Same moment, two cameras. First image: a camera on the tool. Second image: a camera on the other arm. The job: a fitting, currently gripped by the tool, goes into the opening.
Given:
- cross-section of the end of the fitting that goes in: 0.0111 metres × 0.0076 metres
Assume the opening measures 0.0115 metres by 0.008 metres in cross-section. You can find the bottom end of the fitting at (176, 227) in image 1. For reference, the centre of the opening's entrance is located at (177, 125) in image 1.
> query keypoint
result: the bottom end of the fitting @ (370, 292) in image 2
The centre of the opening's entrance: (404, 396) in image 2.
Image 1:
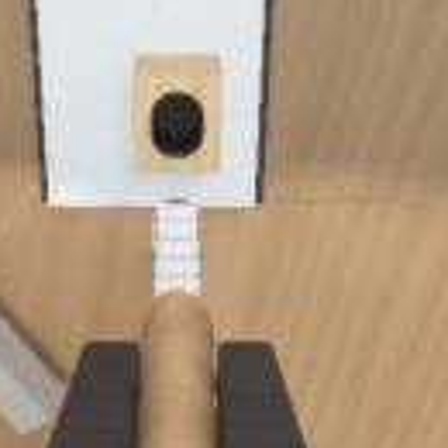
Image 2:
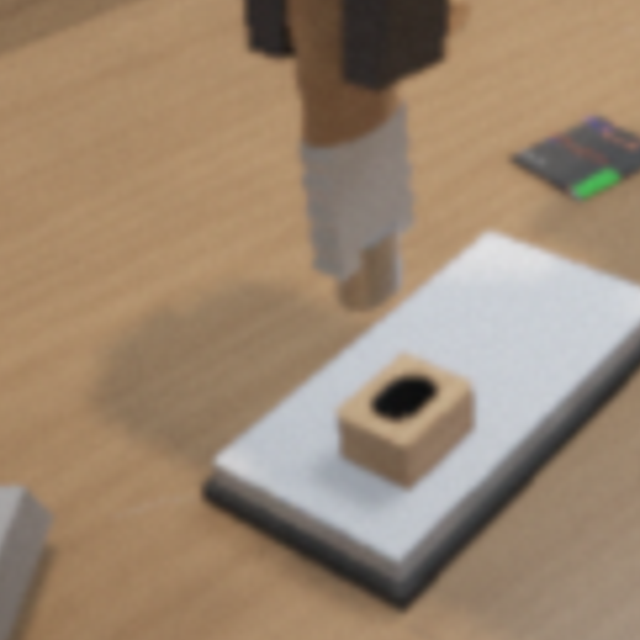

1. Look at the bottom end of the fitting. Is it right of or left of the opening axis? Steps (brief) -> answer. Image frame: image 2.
Leading end at (370, 292), opening at (404, 396)
Gap along the axis ≈ 24.2 mm
Pushed straight in, it lands at (382, 416)
Its miss has a component of 23.6 px left
Scale that way ≈ 6.33 px/mm
Offset = 23.6 / 6.33 = 3.7 mm
So: Left
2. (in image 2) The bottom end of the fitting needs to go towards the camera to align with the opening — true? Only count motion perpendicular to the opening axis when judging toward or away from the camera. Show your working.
Image 2: leading end at (370, 292), opening at (404, 396)
Image 1: leading end at (176, 227), opening at (177, 125)
Let g be the gap along the axis, d the offset away from image 2's camera, and s the offset to the right in image 2
s ≈ -3.7 mm
In image 2 it looks 15.8 mm out along the axis: 0.76 g + 0.65 d + 0.01 s = 15.8
In image 1 it looks 15.6 mm out along the axis: 0.43 g - 0.67 d - 0.6 s = 15.6
Solving: g = 24.5 mm, d = -4.3 mm
So: No
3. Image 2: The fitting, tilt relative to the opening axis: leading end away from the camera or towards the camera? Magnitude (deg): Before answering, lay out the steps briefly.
If it were straight, the fitting would be seen about 54° from end-on
It's seen about 53° from end-on
Its back end leans 54 - 53 = 1° towards the camera, so its leading end points away from the camera
So: Away, 1 degree
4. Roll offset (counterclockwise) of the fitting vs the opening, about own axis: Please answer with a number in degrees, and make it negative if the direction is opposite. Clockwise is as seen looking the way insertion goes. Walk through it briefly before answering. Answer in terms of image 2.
Across its leading end, its midline runs from (351, 284) to (389, 300)
Matched to the opening, that would run from (351, 284) to (389, 300)
So it's rolled about 0°
So: 0
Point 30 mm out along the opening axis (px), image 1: (176, 214)
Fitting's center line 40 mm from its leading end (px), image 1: (176, 392)
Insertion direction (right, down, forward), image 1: [-0.02, -0.52, 0.85]
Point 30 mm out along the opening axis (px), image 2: (390, 242)
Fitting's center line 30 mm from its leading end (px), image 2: (352, 117)
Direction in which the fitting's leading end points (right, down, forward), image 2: [0.09, 0.83, 0.55]
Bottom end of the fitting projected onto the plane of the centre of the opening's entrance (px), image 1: (177, 155)
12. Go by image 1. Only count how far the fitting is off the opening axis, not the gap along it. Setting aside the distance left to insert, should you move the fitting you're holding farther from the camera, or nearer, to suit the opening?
Nearer
